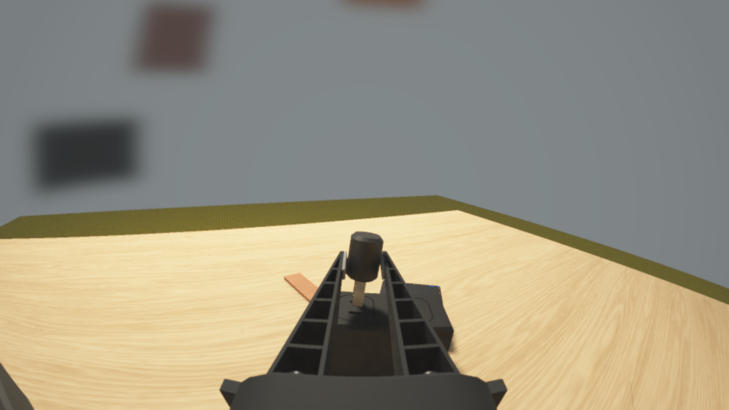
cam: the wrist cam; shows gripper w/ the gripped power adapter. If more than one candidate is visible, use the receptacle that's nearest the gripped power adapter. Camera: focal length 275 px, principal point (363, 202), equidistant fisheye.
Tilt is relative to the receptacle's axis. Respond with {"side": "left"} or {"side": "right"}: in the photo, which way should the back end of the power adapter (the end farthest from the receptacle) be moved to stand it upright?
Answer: {"side": "left"}

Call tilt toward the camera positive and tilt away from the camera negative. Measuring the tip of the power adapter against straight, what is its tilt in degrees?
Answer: +8.5°
